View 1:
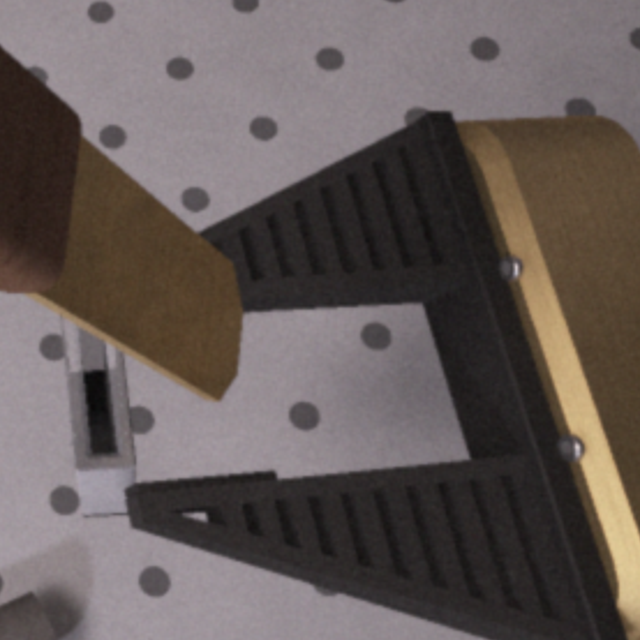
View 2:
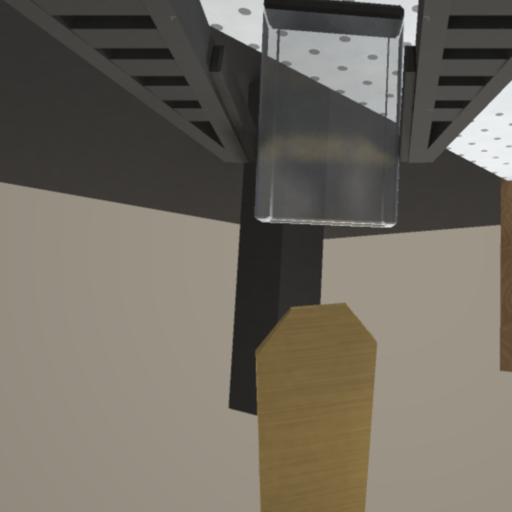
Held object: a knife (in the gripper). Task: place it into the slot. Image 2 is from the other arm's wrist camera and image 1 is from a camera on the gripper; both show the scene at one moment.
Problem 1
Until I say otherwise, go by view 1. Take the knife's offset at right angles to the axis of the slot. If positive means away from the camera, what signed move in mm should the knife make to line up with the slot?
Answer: -5 mm
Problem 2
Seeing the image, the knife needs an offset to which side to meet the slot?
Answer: The left
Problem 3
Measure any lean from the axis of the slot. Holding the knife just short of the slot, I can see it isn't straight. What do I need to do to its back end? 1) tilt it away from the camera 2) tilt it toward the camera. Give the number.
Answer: 1
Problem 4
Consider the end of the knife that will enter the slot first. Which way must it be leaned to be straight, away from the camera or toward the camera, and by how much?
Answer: Toward the camera, 5.4°
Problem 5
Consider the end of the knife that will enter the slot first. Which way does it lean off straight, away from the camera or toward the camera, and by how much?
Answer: Away from the camera, 5.4°
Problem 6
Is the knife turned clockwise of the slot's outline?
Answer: Yes.
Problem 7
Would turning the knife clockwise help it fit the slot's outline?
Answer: No.
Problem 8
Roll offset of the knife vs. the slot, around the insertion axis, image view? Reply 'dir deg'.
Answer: cw 13.6
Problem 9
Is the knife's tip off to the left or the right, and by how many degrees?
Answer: The right, 21.8°
